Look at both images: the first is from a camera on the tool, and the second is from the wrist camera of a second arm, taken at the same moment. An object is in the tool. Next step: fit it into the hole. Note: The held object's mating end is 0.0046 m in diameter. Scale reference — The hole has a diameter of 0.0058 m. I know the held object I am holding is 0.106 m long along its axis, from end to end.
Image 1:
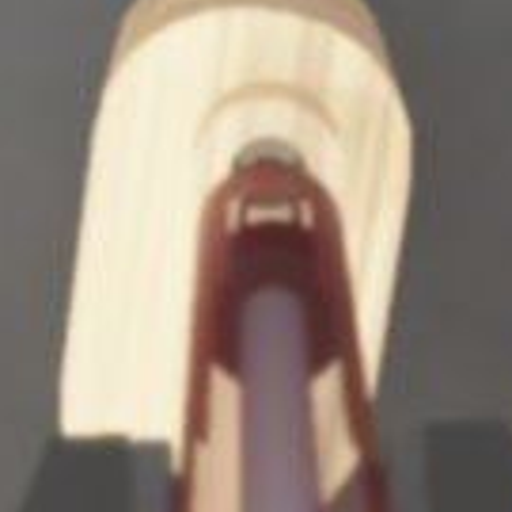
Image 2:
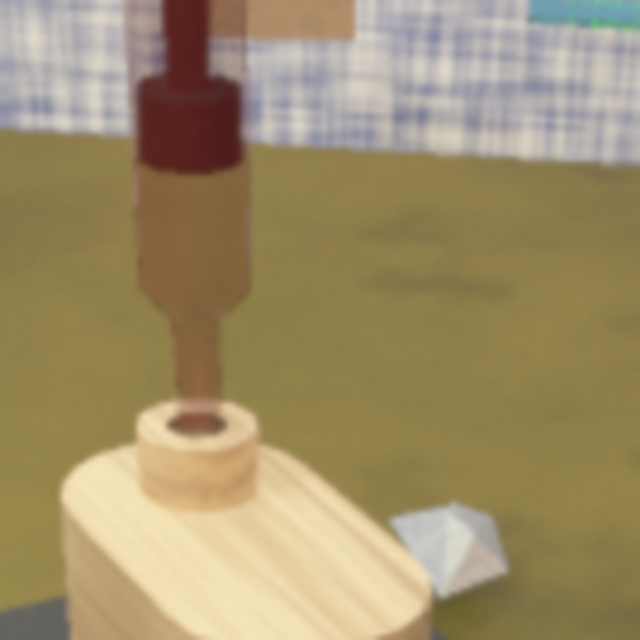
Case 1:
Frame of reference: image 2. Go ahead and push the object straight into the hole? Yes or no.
Yes. It's lined up and straight, so slide it straight in.
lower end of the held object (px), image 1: (268, 179)
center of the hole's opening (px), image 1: (268, 173)
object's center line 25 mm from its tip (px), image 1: (272, 290)
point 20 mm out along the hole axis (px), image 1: (272, 259)
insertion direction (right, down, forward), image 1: [0.02, -0.26, 0.96]
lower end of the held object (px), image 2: (199, 422)
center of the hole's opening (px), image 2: (197, 424)
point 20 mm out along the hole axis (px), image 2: (191, 212)
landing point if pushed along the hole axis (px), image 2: (199, 426)
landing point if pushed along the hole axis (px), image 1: (268, 178)
